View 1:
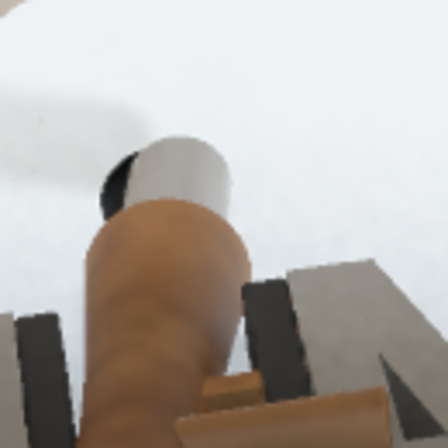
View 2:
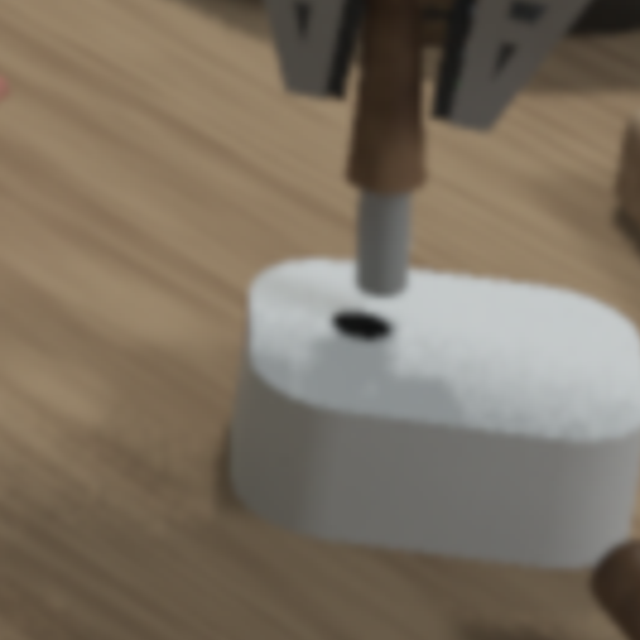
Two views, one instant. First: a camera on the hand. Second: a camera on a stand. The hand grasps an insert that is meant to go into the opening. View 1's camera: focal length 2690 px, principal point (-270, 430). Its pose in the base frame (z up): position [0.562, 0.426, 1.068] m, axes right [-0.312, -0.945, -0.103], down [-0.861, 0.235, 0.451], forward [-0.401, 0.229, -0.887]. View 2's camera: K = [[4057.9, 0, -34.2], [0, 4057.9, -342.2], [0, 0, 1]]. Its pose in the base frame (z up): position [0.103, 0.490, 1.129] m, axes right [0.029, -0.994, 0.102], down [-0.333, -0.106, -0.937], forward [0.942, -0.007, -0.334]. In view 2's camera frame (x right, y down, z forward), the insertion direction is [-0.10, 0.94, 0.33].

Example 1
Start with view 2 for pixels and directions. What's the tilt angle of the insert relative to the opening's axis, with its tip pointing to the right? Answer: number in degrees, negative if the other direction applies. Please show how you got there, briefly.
Tip at (381, 286)
30 mm back along its center line: (392, 37)
If it were straight, that would be at (418, 40)
The difference has a component of 27.0 px to the left
At about 9.34 px/mm, that's 27.0 / 9.34 = 2.9 mm
Its back end leans asin(2.9 / 30) = 6° that way, so its tip points to the right
Final answer: 6
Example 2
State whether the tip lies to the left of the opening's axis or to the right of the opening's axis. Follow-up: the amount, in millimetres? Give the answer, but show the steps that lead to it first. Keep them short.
Tip at (381, 286), opening at (361, 325)
Gap along the axis ≈ 3.8 mm
Pushed straight in, it lands at (376, 316)
Its miss has a component of 13.6 px to the right
Scale that way ≈ 9.13 px/mm
Offset = 13.6 / 9.13 = 1.5 mm
Final answer: Right, 1.5 mm
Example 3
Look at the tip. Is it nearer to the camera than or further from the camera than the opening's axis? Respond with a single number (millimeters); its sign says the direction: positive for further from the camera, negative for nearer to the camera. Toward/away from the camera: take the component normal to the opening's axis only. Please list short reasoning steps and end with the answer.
View 2: tip at (381, 286), opening at (361, 325)
View 1: tip at (180, 181), opening at (156, 200)
Let g be the gap along the axis, d the offset away from view 2's camera, and s the offset to the right in view 2
s ≈ 1.5 mm
In view 2 it looks 4.6 mm out along the axis: 0.88 g + 0.47 d = 4.6
In view 1 it looks -0.9 mm out along the axis: 0.38 g - 0.93 d - 0.02 s = -0.9
Solving: g = 3.9 mm, d = 2.5 mm
Final answer: 2.5
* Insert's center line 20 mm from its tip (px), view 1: (160, 327)
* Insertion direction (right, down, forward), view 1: [0.10, -0.45, 0.89]
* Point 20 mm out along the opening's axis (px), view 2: (386, 162)
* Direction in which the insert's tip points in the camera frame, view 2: [-0.01, 0.95, 0.32]
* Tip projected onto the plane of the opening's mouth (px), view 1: (177, 158)
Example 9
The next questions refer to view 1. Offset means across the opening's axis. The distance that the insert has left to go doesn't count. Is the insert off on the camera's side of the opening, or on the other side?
the camera's side
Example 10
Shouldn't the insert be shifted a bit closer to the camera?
No
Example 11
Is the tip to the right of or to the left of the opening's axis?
Right
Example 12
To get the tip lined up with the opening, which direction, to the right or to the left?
Left
